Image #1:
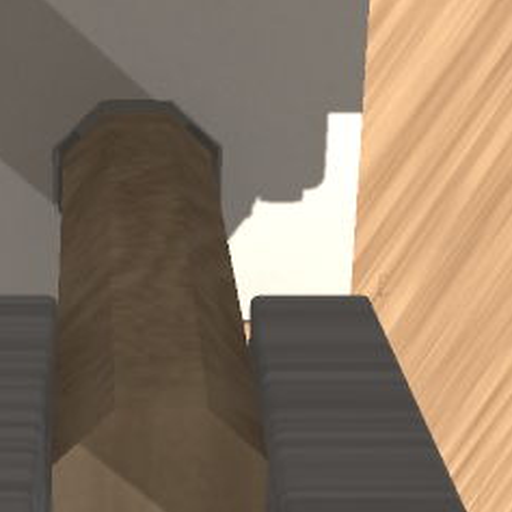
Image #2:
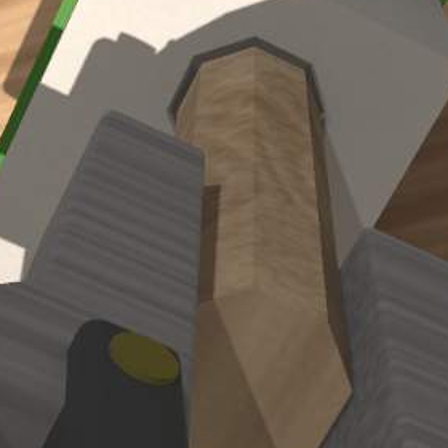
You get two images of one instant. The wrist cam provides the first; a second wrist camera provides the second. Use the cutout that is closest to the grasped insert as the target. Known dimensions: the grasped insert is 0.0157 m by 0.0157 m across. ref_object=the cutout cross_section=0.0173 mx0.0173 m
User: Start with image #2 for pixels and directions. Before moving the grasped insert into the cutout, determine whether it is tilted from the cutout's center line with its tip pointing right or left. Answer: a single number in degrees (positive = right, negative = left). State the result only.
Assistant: 0
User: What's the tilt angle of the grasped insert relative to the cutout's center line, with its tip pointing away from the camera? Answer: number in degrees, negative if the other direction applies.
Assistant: 0
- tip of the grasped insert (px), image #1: (137, 182)
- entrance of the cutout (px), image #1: (137, 180)
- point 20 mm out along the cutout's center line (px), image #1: (143, 254)
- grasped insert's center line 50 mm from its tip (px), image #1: (153, 405)
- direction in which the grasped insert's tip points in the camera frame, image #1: [-0.01, -0.46, 0.89]
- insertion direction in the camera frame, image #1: [-0.01, -0.46, 0.89]
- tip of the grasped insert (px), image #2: (249, 115)
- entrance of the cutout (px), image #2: (248, 116)
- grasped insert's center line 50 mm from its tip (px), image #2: (246, 301)
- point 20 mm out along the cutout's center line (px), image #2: (247, 177)
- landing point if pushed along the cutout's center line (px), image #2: (249, 115)
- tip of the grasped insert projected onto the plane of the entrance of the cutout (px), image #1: (137, 182)
